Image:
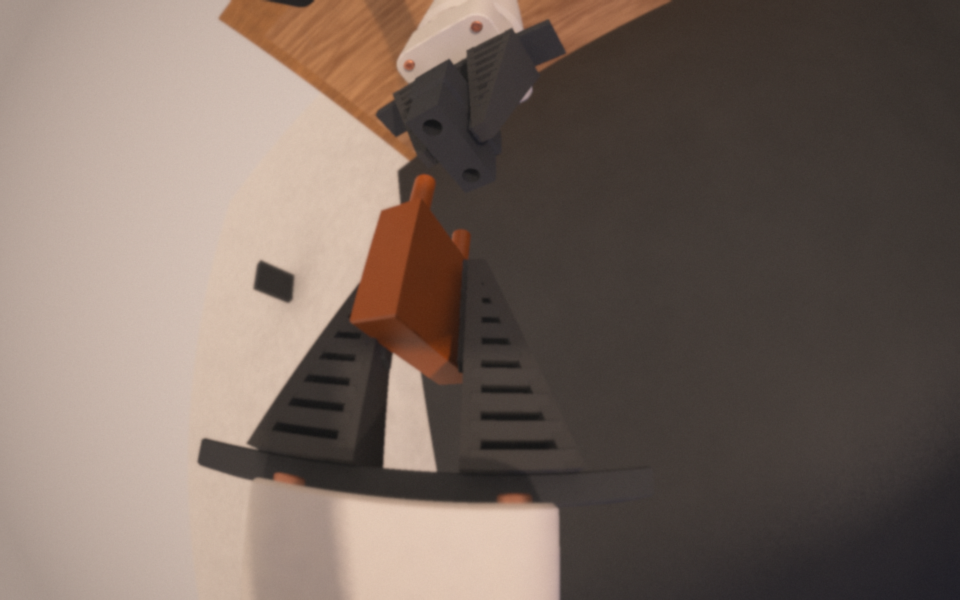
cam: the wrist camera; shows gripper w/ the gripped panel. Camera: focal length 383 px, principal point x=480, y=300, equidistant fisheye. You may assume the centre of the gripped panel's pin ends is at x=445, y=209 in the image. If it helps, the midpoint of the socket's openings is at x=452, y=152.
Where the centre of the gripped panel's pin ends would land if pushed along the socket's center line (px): x=452, y=156

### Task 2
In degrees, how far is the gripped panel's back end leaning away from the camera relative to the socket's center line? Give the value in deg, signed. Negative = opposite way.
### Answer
1.5

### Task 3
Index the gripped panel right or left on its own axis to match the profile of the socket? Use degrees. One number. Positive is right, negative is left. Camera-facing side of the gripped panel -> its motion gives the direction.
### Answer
-8.1

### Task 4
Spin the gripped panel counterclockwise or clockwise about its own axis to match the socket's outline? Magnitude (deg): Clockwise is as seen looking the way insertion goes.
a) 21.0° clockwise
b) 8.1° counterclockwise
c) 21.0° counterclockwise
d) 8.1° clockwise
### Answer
b
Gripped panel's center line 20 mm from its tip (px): x=435, y=267

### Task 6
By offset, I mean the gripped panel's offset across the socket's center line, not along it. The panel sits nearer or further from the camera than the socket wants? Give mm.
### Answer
Further, 1.5 mm.
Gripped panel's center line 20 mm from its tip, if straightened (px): x=437, y=266

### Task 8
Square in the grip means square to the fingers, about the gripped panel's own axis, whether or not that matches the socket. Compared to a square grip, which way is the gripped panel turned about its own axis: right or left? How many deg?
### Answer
24.6° left
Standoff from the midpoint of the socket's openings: 24.9 mm
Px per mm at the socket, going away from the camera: 2.5
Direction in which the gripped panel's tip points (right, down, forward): [0.07, -0.86, 0.51]
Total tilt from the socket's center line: 2.4°
